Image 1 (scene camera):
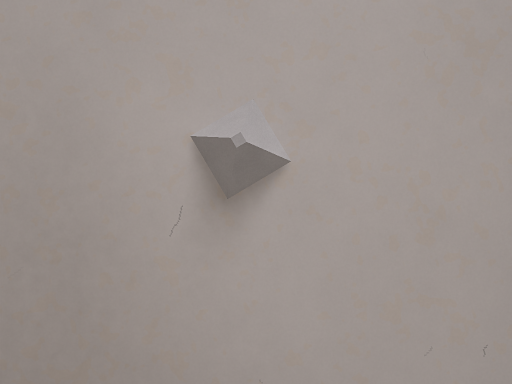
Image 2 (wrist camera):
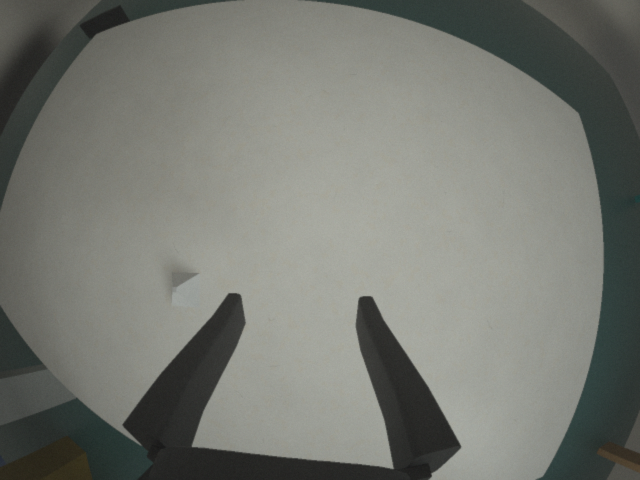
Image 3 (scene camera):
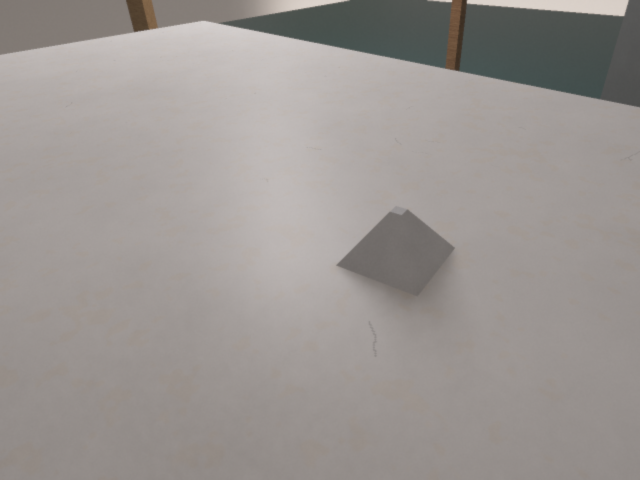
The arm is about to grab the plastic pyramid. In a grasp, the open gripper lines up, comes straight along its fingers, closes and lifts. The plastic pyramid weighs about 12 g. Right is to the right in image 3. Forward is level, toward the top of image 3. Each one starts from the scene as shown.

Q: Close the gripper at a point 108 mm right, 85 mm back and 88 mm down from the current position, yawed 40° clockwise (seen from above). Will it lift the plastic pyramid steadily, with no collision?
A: No

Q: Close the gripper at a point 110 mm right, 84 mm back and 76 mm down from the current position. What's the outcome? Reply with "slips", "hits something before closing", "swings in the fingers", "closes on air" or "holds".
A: closes on air

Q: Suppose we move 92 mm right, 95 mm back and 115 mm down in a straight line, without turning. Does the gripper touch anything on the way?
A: Yes.
